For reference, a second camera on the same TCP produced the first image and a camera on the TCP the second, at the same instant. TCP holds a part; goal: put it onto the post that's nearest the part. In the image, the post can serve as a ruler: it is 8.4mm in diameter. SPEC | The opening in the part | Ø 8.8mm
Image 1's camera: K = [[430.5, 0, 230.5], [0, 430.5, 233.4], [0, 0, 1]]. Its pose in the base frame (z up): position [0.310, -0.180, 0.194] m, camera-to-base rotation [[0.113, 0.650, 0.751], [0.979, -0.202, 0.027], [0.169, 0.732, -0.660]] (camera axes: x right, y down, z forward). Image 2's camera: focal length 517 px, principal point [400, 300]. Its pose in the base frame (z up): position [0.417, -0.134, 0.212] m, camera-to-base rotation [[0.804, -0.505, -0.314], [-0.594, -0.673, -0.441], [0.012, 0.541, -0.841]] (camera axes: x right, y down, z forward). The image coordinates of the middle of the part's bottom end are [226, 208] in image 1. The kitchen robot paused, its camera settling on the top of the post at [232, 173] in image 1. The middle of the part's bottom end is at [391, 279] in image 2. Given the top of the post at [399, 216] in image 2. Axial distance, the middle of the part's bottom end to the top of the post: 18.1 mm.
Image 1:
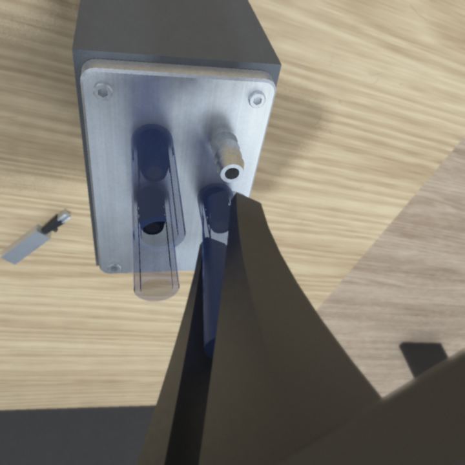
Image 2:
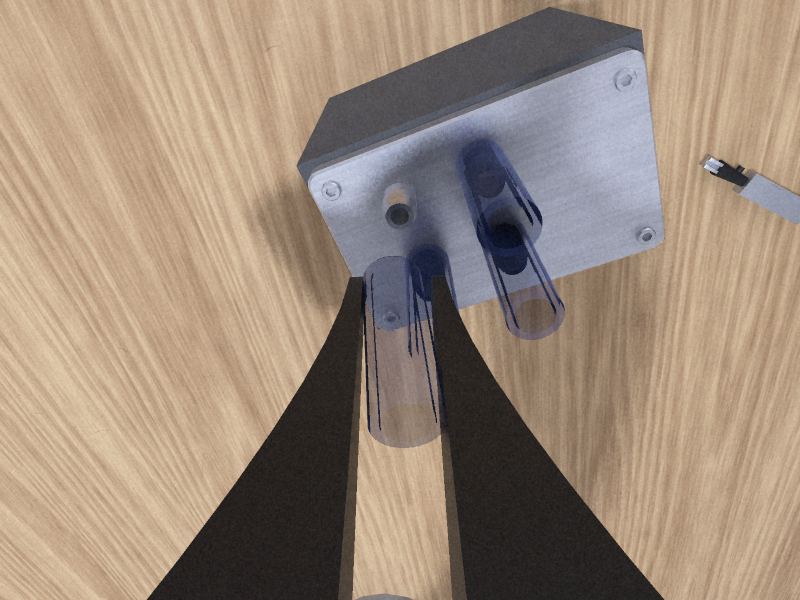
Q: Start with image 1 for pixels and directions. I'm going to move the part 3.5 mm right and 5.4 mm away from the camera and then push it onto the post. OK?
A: No. Tilt the part's back end 7° right, pivoting on its leading end. Then make that move, and push it straight on.
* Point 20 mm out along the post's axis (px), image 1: [245, 224]
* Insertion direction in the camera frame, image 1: [-0.17, -0.73, 0.66]
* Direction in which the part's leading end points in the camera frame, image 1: [-0.06, -0.75, 0.66]
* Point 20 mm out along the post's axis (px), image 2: [400, 257]
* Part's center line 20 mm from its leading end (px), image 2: [399, 346]
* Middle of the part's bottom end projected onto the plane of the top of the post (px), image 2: [392, 240]
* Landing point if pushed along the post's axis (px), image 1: [216, 162]
